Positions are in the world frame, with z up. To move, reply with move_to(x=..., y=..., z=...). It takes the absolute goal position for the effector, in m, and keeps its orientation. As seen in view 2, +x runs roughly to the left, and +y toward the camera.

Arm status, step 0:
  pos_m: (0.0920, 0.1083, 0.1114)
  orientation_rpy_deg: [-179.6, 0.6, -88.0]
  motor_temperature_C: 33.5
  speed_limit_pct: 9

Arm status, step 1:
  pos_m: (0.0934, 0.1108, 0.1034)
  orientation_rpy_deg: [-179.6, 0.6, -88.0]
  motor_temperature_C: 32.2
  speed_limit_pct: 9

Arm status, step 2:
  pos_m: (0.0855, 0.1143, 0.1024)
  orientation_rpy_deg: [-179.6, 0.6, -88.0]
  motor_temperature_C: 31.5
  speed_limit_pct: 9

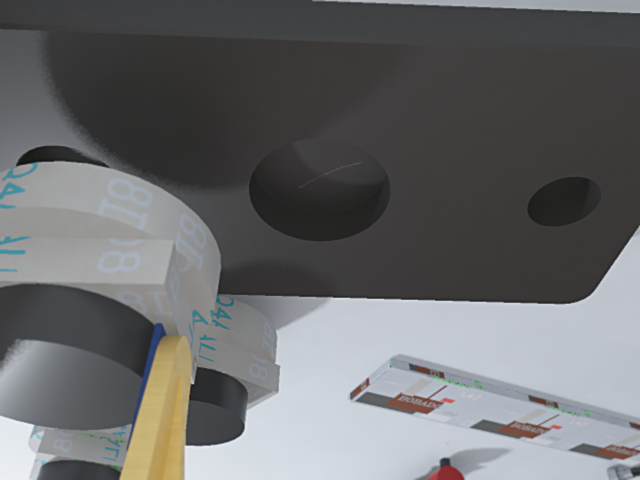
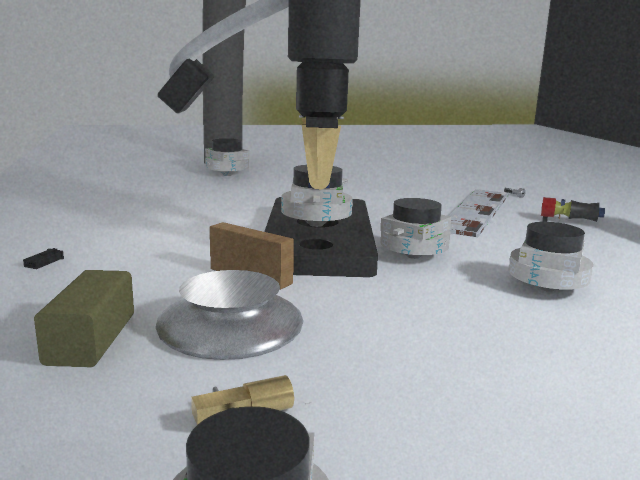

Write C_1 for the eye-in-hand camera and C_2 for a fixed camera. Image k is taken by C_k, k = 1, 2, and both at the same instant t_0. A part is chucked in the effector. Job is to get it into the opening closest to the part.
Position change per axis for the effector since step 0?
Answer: (-0.0065, 0.0060, -0.0090)

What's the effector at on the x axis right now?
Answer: 0.0855
